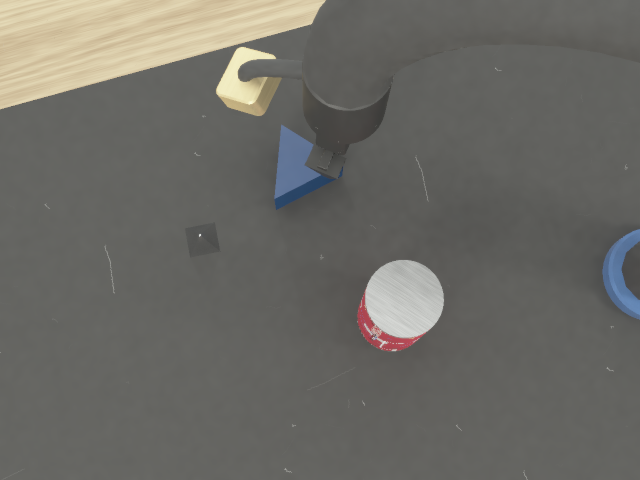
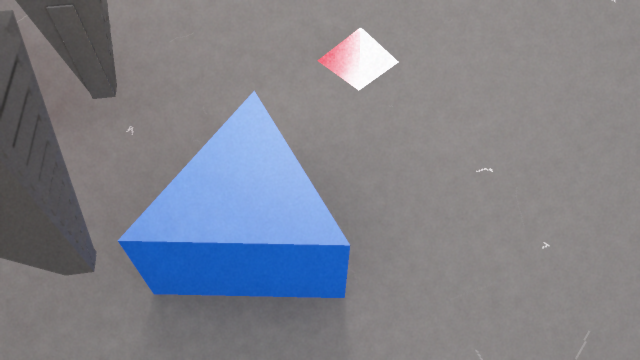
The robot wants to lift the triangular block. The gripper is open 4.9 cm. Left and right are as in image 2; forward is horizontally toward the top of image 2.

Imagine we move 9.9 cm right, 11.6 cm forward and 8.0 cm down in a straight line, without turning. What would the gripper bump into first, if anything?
The triangular block
